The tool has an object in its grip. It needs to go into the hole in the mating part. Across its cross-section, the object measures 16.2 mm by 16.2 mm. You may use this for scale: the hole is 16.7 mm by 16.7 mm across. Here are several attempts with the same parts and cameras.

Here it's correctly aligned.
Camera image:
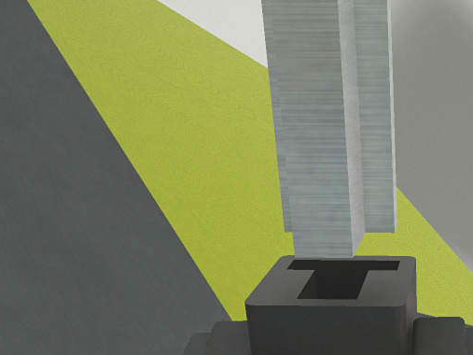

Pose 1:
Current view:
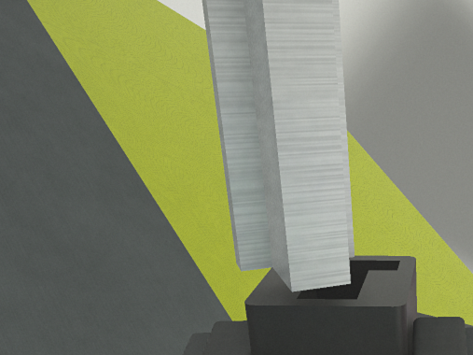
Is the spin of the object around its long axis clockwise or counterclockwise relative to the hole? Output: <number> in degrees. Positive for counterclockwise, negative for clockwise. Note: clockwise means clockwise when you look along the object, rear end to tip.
26

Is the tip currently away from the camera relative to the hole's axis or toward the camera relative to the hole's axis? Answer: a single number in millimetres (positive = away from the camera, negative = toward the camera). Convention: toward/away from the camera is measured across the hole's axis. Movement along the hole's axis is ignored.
-4.0
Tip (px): x=306, y=270
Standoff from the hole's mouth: 2.7 mm

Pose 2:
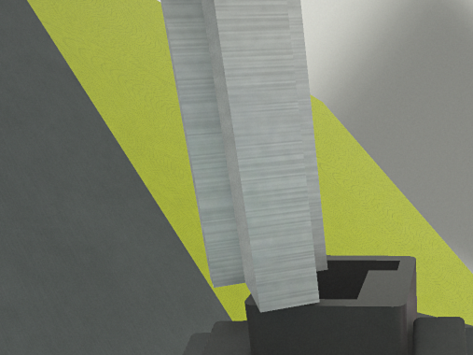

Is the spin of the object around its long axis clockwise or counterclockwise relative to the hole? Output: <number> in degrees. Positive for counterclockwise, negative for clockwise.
26

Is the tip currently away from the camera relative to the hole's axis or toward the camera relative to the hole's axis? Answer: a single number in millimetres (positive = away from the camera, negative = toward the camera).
-2.9
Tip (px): x=277, y=286
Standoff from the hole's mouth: 0.3 mm

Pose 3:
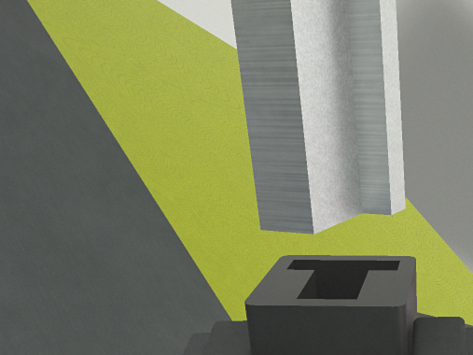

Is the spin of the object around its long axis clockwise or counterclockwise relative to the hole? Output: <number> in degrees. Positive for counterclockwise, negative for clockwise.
-21

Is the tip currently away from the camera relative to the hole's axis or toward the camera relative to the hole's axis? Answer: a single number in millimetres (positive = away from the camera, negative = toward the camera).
-5.9
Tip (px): x=322, y=217
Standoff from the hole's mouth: 10.5 mm
